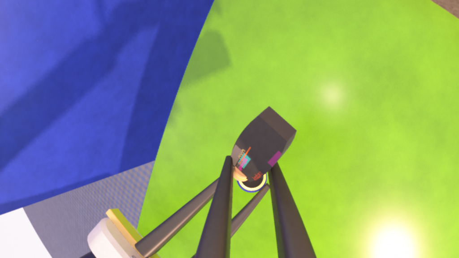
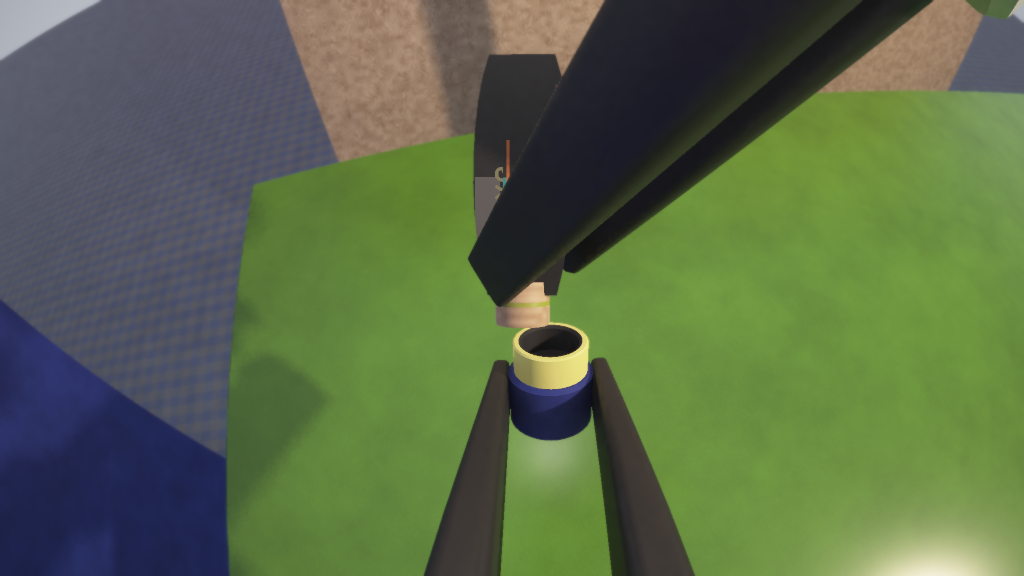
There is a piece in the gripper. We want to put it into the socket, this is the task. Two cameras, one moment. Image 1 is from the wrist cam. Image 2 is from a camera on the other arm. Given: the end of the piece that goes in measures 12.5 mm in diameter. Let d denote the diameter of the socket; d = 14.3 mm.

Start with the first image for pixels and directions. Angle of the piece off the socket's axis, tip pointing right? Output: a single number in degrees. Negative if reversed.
-15
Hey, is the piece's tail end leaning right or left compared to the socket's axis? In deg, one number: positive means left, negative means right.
-15
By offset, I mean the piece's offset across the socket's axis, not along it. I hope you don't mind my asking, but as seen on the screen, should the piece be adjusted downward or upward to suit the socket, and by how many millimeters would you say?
Downward, 2.3 mm
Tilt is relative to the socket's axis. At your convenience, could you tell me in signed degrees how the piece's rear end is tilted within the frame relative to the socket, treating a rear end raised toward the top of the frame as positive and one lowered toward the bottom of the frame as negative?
+13°
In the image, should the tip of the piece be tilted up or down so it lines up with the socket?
up
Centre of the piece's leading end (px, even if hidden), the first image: (241, 172)
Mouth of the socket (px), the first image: (252, 176)
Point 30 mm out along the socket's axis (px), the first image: (253, 172)
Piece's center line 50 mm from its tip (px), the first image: (267, 137)
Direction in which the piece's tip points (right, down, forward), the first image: [-0.19, 0.48, 0.86]
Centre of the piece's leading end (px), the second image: (522, 324)
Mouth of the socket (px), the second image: (550, 340)
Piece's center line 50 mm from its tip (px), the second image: (522, 111)
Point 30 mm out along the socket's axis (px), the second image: (548, 222)
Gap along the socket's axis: 6.3 mm
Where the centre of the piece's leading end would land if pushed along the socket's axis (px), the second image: (523, 347)
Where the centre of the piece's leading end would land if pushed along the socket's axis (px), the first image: (241, 173)
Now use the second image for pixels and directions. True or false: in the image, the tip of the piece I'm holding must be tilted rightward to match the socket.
True
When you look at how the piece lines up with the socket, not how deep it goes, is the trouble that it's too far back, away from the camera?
No
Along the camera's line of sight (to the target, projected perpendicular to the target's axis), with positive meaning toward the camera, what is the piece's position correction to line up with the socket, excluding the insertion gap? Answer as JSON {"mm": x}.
{"mm": -3.1}
